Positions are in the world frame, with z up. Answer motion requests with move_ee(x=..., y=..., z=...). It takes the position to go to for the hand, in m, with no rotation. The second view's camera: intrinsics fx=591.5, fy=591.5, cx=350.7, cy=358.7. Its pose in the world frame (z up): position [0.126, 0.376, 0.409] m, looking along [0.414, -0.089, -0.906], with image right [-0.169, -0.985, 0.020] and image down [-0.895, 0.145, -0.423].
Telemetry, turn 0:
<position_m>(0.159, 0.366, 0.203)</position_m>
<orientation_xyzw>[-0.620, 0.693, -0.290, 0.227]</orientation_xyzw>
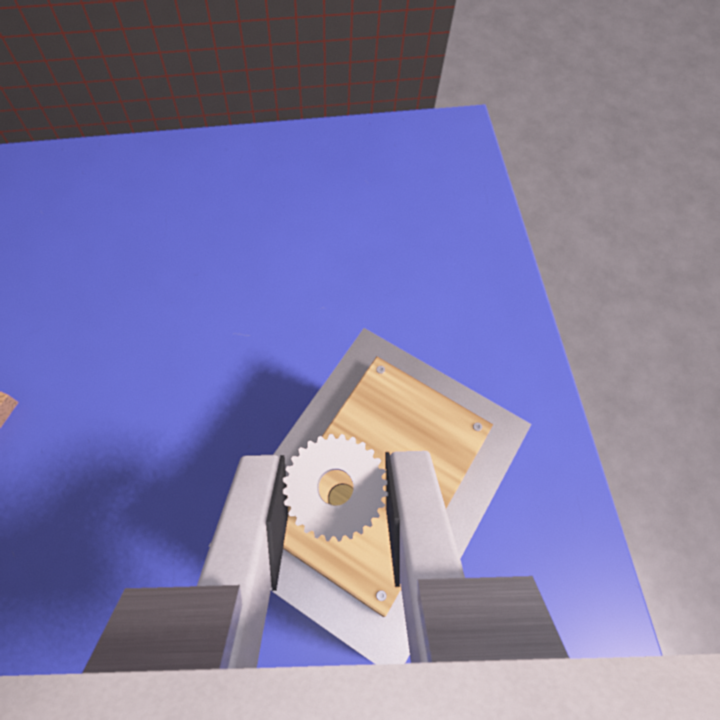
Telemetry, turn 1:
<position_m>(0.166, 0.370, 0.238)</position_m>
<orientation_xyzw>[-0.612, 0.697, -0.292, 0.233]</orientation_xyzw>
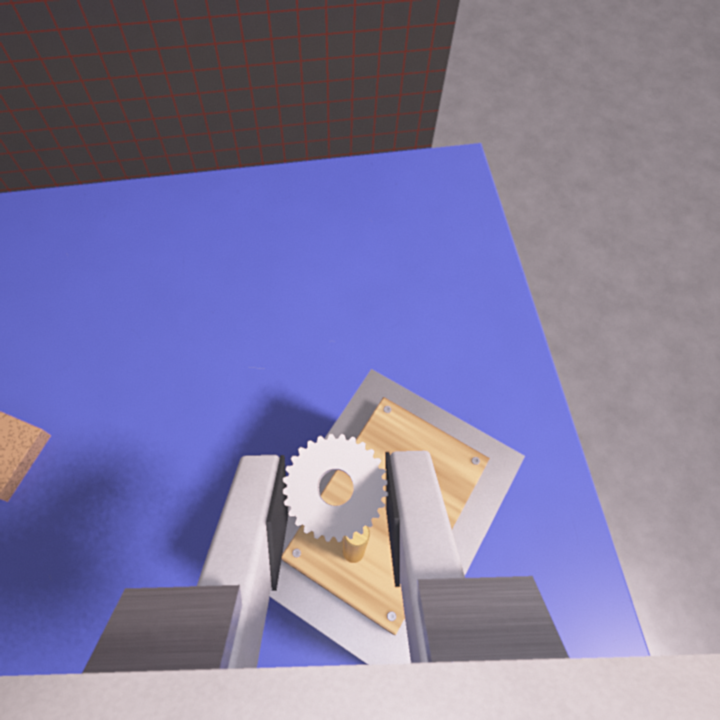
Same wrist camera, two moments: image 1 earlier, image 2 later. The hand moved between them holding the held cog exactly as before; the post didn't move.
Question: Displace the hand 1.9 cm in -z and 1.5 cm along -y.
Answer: move_ee(x=0.166, y=0.355, z=0.219)
